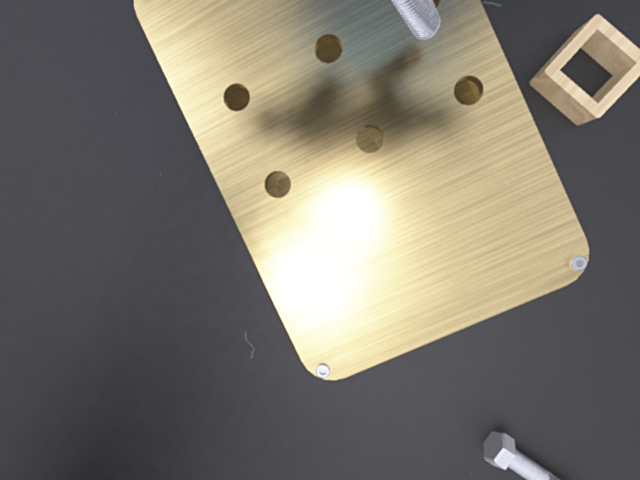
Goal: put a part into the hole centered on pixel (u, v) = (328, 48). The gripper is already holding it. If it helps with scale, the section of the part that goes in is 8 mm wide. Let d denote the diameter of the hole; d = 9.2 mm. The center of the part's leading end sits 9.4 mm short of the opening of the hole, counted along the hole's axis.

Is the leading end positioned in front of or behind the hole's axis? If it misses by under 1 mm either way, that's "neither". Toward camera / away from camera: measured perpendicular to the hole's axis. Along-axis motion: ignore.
Behind

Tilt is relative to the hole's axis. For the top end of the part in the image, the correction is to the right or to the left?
right

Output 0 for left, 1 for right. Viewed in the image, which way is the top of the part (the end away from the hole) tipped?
0

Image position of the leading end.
(426, 25)

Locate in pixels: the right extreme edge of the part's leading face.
(440, 24)

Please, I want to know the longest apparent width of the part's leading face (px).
31

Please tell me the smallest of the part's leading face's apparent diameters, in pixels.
23

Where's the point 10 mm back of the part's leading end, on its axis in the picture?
(416, 7)

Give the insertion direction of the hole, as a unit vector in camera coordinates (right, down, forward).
[0.08, -0.07, 0.99]

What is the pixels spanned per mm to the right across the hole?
3.1

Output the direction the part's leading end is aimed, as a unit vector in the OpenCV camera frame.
[0.53, -0.04, 0.85]

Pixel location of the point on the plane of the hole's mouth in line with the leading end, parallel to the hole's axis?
(420, 42)
